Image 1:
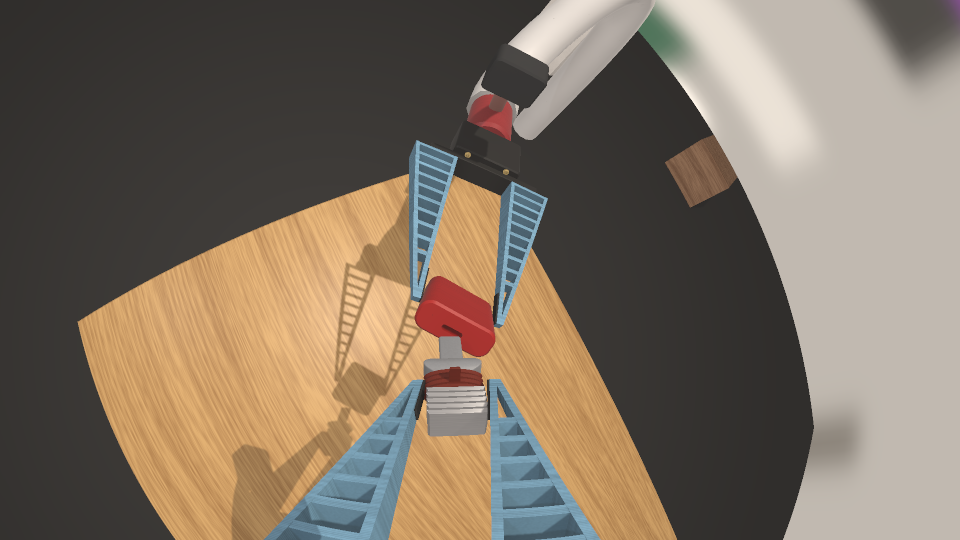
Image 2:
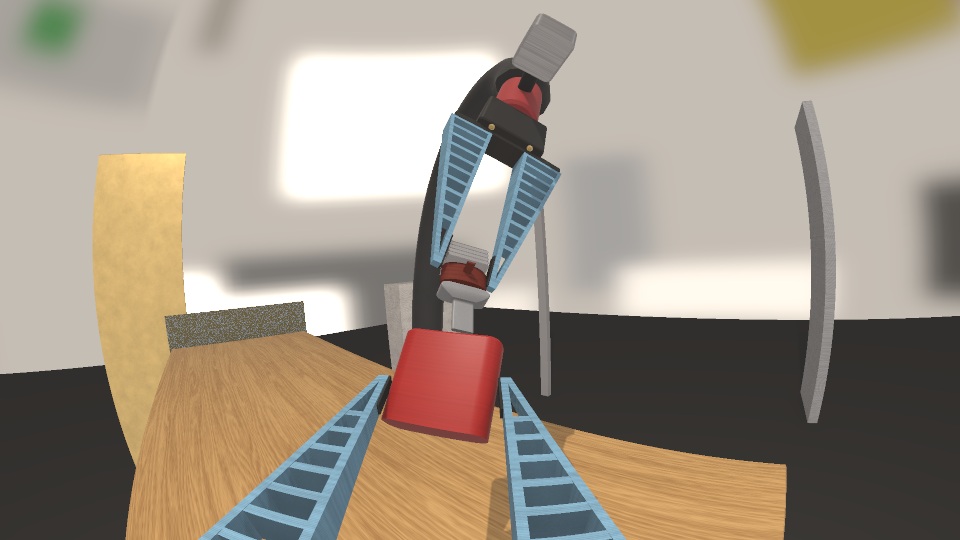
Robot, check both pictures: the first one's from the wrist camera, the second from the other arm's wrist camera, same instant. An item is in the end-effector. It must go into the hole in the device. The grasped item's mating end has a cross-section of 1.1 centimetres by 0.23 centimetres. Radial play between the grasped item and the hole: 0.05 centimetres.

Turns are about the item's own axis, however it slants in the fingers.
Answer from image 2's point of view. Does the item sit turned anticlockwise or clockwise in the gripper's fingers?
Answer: Anticlockwise
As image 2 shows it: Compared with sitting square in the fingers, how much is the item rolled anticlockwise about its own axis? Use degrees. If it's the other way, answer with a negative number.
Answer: 7
